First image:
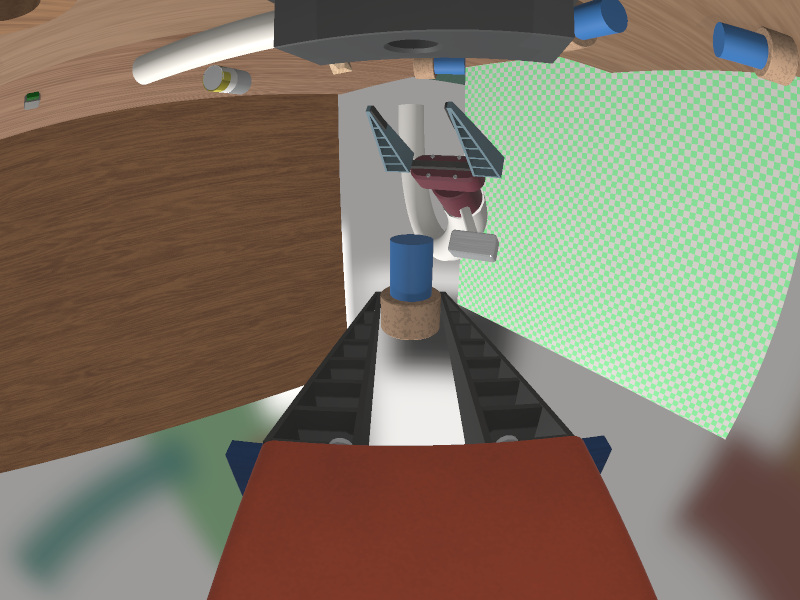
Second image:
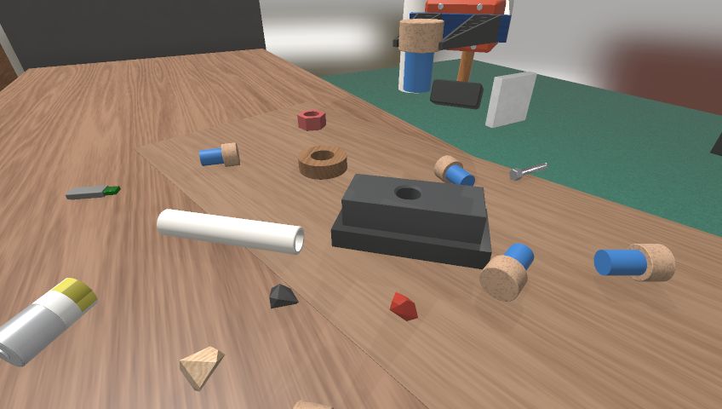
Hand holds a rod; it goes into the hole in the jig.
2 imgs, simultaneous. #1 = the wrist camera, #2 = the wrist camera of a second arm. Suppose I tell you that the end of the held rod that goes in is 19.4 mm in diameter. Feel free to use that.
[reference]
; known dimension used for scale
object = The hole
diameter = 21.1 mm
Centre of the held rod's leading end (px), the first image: (411, 239)
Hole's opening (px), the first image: (413, 46)
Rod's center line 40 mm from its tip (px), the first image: (410, 320)
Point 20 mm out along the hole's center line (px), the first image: (413, 91)
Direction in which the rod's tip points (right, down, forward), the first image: [0.01, -0.92, -0.39]
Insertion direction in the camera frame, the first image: [0.00, -0.92, -0.39]
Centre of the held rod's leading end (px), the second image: (416, 89)
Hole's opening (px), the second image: (408, 192)
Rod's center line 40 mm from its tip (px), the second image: (421, 26)
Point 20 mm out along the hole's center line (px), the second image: (410, 170)
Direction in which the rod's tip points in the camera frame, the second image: [0.01, 0.84, 0.54]
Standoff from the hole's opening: 84.8 mm
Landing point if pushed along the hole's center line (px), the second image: (408, 191)
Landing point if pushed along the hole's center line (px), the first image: (412, 46)
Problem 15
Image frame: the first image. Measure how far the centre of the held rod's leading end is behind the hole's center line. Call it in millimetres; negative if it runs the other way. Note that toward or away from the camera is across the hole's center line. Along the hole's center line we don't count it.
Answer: -0.7
